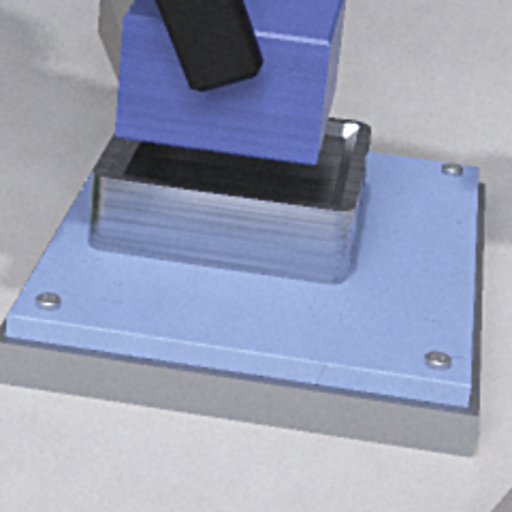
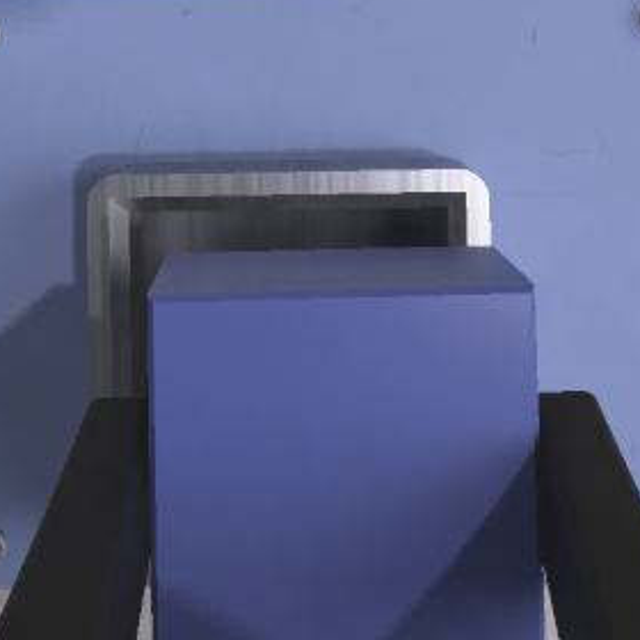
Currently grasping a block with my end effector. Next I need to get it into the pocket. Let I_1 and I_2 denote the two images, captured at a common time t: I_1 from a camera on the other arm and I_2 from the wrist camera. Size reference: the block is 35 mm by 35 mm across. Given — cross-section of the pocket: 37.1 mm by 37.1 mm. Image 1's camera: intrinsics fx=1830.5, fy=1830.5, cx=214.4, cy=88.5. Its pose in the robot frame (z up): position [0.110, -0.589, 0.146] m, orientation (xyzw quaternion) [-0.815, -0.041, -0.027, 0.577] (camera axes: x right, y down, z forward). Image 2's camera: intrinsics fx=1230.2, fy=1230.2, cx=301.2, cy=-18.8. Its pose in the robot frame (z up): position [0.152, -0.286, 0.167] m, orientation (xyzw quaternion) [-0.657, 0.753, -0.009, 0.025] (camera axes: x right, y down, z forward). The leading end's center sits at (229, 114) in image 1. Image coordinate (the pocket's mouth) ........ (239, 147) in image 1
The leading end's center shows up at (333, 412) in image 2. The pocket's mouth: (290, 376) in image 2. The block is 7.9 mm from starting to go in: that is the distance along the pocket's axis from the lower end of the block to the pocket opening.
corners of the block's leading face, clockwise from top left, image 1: (154, 69), (331, 93), (313, 165), (118, 138)
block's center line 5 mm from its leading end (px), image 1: (232, 89)
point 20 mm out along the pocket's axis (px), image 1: (249, 44)
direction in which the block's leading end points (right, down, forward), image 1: [-0.08, 0.92, 0.38]
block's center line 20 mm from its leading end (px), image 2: (344, 478)
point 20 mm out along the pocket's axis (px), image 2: (283, 432)
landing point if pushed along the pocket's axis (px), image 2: (333, 391)
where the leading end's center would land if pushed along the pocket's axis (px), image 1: (225, 155)
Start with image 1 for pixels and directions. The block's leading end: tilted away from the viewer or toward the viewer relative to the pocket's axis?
away
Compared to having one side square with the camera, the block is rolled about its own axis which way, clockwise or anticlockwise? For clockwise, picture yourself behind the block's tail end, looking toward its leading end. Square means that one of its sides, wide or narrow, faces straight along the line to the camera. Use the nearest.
clockwise
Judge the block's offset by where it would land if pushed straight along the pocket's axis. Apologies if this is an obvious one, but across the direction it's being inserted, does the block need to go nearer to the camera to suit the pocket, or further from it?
further
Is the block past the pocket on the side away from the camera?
No
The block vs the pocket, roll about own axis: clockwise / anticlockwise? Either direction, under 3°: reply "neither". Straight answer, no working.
neither
